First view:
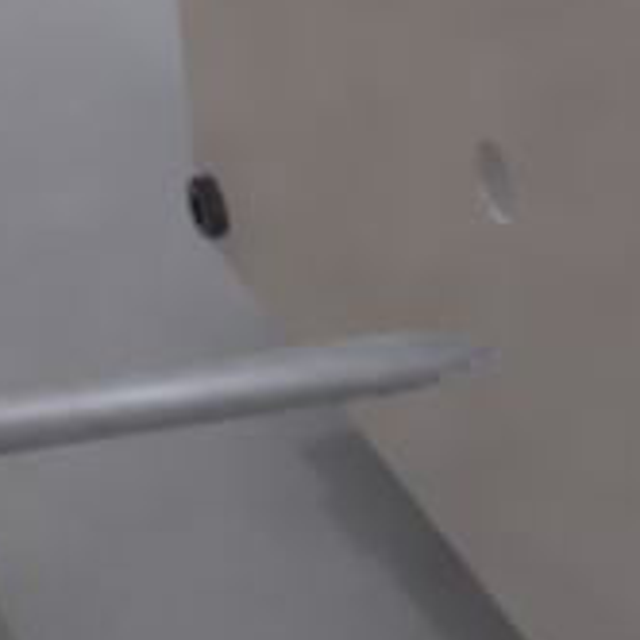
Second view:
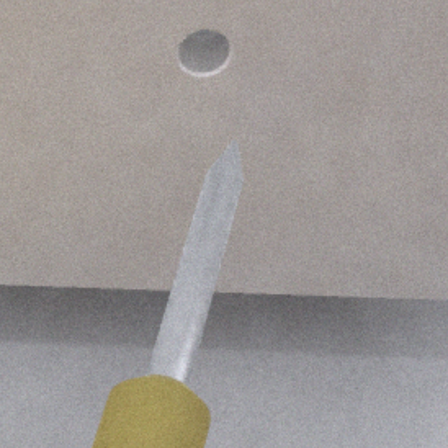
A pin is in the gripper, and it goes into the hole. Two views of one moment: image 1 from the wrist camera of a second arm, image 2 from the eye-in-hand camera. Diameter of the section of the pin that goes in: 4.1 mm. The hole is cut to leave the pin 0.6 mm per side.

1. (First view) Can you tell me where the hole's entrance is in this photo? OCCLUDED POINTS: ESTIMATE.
[493, 179]
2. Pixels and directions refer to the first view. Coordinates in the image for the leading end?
[502, 347]
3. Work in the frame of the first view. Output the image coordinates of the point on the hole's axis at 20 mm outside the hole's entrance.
[210, 256]
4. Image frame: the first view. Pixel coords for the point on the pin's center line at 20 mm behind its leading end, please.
[204, 392]
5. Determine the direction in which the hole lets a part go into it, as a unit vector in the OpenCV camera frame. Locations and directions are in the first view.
[0.88, -0.27, 0.40]
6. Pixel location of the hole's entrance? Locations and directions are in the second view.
[204, 53]
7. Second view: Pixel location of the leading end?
[234, 142]
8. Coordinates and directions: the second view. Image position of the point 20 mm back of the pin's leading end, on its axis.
[198, 269]
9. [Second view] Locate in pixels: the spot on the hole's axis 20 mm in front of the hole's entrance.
[209, 186]
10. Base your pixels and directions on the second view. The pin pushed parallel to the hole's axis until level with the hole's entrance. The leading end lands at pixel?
[234, 130]
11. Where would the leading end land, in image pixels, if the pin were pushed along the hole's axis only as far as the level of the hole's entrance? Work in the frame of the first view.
[527, 340]
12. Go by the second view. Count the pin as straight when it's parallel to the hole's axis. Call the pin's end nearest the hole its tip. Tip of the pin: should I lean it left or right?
Left.
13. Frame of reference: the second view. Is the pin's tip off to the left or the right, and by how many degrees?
The right, 13°
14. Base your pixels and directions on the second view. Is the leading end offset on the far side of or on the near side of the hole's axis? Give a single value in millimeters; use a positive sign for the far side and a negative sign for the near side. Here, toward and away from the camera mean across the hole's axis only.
10.8
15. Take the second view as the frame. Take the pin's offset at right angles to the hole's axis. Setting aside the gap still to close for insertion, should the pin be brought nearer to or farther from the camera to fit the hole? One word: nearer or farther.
nearer
